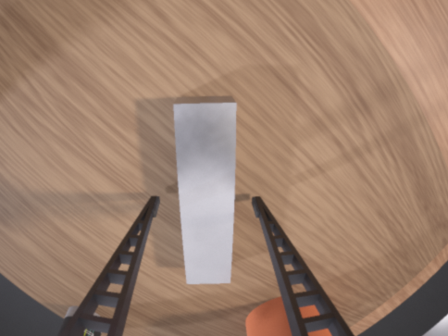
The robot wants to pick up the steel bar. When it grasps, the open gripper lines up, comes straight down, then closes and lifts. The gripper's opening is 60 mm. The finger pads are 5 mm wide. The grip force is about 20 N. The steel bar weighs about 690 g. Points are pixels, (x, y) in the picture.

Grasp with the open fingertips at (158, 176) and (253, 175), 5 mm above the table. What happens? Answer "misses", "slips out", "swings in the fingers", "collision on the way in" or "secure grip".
secure grip
